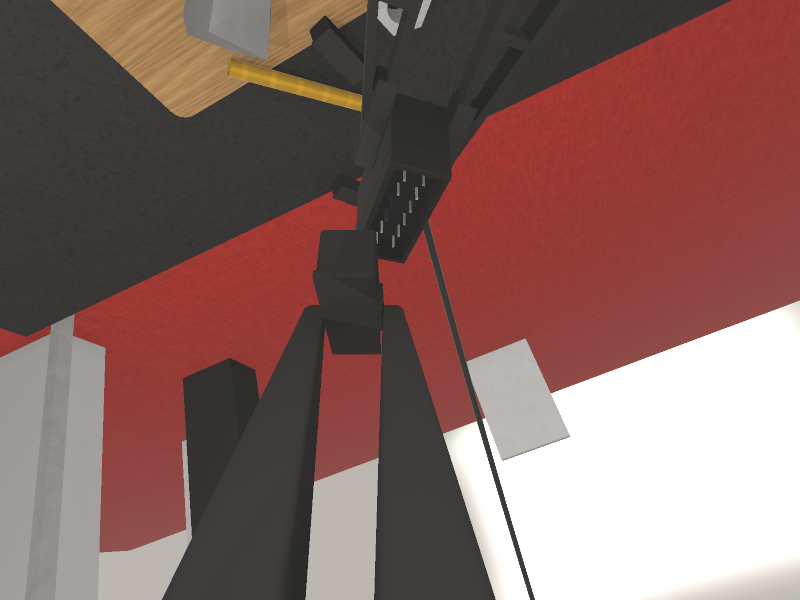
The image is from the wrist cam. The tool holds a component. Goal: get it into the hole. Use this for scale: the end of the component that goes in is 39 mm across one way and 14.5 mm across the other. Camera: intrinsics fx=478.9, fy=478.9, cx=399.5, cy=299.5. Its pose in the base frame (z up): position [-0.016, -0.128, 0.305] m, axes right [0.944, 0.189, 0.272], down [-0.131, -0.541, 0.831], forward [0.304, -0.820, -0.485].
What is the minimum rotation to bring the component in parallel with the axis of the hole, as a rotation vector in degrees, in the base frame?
[0, 0, 0]
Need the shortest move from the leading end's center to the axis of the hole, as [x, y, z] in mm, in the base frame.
[12.3, 1.7, 3.5]
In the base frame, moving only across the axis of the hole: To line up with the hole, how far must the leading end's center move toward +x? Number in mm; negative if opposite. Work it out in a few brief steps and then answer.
Move to the right ≈ 12.9 mm, along [0.95, 0.13, 0.27]
Move further from the camera ≈ 0.0 mm, along [0.12, -0.99, 0.03]
x: 12.9 × 0.95 + 0.0 × 0.12 = 12.3 mm
=> 12.3
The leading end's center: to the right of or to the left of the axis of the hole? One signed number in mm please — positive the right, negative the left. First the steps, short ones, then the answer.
Leading end at (354, 273), hole at (398, 219)
Gap along the axis ≈ 21.9 mm
Pushed straight in, it lands at (357, 218)
Its miss has a component of 40.8 px to the left
Scale that way ≈ 3.15 px/mm
Offset = 40.8 / 3.15 = 13.0 mm
=> -13.0
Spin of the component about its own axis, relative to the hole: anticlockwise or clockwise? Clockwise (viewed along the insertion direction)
Anticlockwise
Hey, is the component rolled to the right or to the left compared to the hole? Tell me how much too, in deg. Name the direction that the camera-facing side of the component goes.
Left, 18°
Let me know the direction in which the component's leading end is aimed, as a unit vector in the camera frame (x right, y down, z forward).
[0.00, -0.84, 0.55]
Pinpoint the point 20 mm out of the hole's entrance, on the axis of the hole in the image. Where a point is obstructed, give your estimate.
(398, 270)
